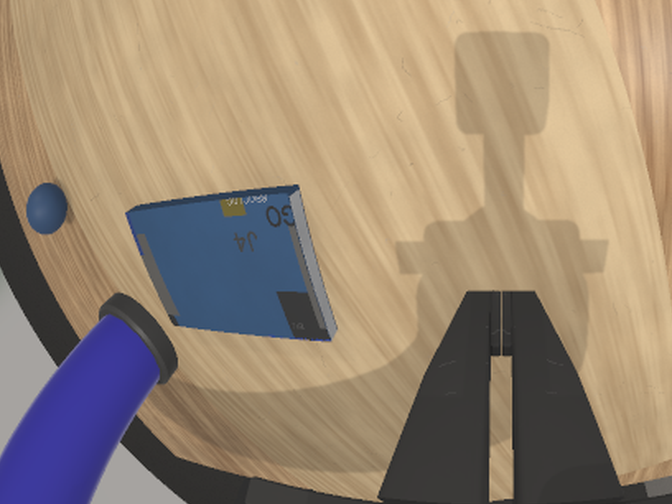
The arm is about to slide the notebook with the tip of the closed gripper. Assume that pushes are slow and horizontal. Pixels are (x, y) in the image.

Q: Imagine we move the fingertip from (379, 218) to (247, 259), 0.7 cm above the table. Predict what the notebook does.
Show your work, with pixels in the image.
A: In the image, it goes mostly left.
The center of mass is at (218, 269).
The push's line passes through the center of mass.
Pushing left, through the center of mass, slides it with almost no turn.
Answer: It slides along with almost no turn.
